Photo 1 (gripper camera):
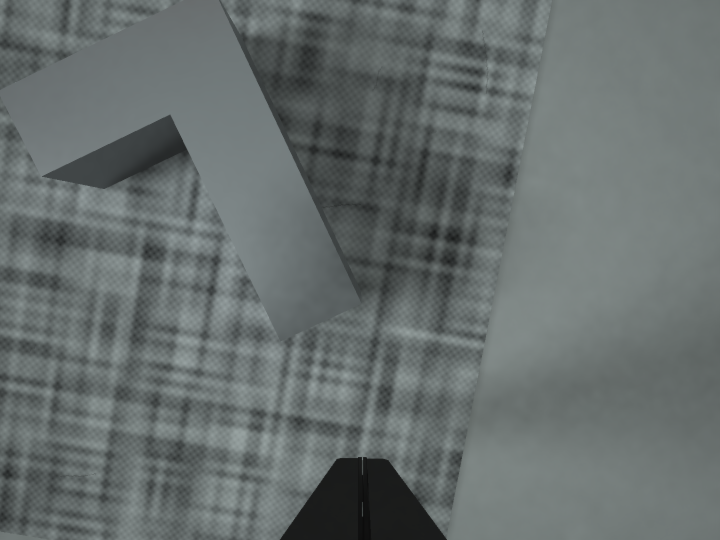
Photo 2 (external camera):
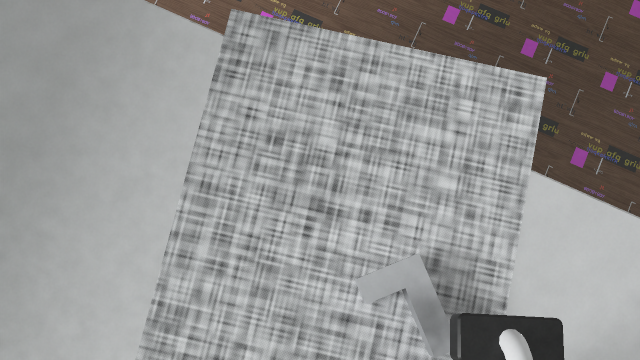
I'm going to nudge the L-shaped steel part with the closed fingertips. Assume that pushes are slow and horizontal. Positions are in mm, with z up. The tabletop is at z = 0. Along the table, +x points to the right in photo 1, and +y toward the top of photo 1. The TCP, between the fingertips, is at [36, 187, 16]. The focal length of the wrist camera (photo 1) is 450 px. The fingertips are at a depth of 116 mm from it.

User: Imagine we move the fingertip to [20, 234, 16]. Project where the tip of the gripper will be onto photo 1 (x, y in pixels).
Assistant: [296, 285]

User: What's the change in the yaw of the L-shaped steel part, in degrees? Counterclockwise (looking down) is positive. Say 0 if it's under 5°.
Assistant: 0
